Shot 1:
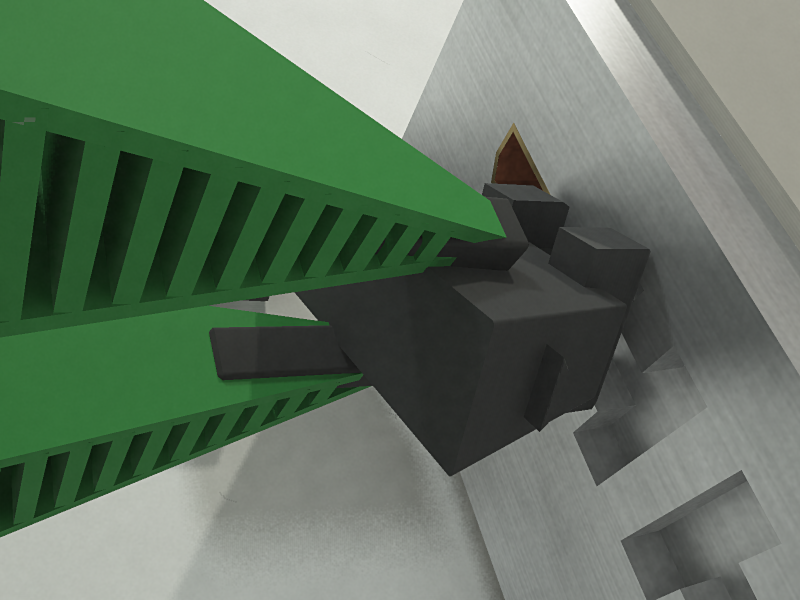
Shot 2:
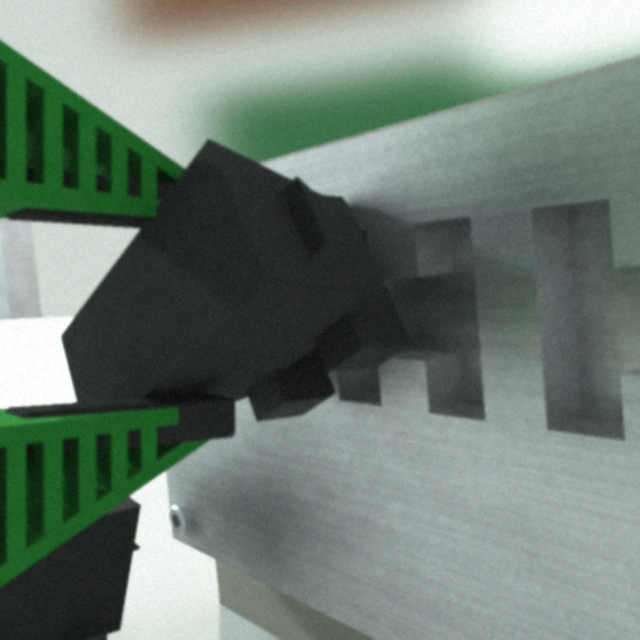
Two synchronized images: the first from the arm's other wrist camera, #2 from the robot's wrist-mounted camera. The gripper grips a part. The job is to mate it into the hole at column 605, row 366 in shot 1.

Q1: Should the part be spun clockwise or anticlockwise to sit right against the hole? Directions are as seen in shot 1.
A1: clockwise

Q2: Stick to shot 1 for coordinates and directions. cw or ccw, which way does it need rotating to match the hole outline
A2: cw

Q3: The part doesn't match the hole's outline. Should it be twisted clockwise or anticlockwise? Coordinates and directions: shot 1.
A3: clockwise

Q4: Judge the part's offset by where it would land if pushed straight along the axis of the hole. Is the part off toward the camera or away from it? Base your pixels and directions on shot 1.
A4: away

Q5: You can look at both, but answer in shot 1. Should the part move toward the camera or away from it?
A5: toward

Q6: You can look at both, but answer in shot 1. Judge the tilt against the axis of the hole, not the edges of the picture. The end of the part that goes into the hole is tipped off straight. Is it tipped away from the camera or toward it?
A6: away

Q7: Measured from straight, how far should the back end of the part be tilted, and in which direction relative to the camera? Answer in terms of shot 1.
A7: 6°, away from the camera

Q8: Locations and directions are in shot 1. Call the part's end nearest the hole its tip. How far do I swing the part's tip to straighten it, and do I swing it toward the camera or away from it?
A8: 6°, toward the camera

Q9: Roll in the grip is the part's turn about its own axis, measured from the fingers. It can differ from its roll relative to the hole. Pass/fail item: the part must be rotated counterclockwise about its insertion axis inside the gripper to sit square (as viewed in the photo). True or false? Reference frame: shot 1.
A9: False

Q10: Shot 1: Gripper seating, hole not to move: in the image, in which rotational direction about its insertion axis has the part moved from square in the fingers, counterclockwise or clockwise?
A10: Counterclockwise

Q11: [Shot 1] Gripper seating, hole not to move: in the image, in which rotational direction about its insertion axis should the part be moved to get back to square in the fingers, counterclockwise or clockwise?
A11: Clockwise

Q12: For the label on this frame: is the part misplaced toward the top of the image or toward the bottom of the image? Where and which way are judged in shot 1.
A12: Top

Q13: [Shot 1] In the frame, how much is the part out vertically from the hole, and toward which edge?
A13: 10.5 mm, toward the top edge

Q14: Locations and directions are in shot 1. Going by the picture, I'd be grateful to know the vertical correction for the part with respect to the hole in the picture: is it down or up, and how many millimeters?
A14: Down, 10.5 mm
